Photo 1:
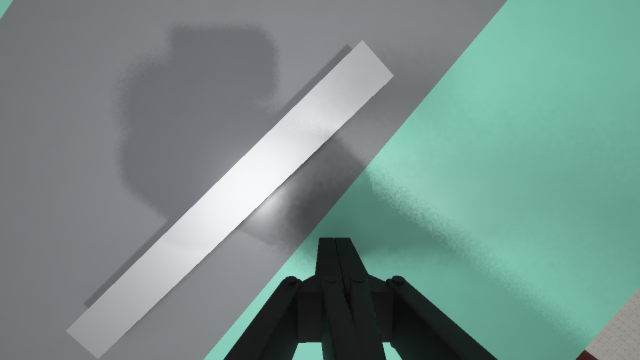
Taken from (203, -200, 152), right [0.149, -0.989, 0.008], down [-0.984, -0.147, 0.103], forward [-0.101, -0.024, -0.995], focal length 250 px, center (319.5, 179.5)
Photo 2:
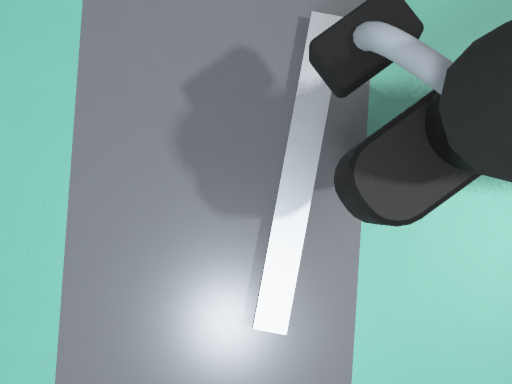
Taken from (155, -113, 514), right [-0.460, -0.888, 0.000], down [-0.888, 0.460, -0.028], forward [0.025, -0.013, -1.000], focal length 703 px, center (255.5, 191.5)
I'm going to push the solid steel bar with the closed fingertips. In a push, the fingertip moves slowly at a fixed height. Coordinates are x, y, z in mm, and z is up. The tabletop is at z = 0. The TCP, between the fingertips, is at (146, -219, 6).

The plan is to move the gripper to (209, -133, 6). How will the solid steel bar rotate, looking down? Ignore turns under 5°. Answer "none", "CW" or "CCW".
CCW

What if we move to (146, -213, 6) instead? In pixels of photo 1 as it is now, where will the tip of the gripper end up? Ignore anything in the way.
(325, 251)

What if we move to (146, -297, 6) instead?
(461, 271)

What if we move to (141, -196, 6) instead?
(295, 256)
